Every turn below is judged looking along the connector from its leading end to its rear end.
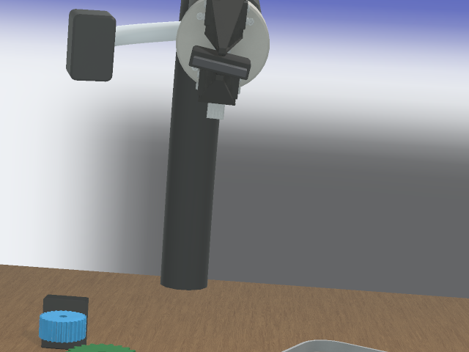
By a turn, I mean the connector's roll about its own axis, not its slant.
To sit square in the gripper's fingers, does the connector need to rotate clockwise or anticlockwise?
anticlockwise
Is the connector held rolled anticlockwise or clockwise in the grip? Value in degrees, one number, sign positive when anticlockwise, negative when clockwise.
-8
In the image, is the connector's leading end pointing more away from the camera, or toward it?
toward
